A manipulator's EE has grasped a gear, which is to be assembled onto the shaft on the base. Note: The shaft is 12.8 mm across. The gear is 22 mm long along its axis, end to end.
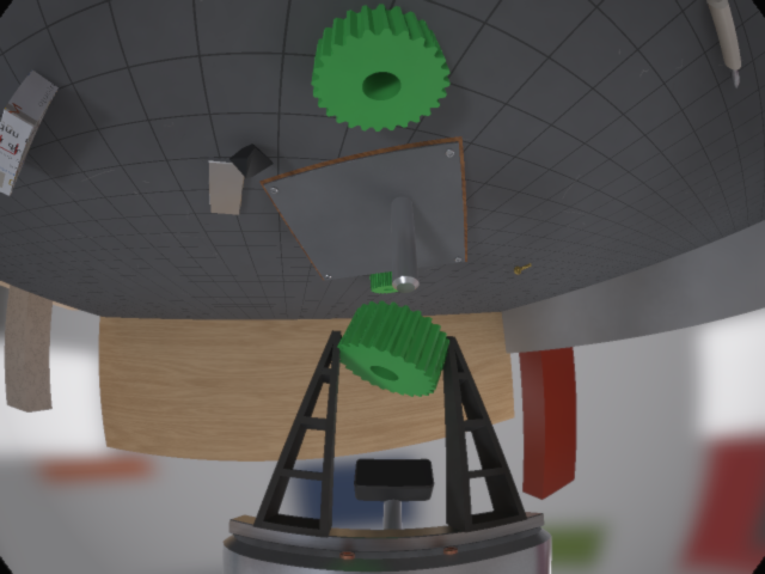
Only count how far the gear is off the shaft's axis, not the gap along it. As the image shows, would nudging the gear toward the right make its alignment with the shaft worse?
No

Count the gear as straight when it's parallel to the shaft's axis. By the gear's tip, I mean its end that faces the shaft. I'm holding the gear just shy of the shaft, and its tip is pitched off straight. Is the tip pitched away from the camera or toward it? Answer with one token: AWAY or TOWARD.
AWAY

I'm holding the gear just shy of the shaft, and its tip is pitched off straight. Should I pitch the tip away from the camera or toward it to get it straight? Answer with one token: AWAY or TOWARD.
TOWARD

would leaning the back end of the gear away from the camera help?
yes

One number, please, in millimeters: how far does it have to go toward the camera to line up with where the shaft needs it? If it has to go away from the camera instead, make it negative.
+9 mm

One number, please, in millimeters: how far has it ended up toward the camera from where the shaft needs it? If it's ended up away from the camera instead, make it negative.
-9 mm

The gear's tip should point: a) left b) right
a

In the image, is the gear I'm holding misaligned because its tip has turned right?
Yes

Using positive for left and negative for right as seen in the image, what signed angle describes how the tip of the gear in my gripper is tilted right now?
-20°
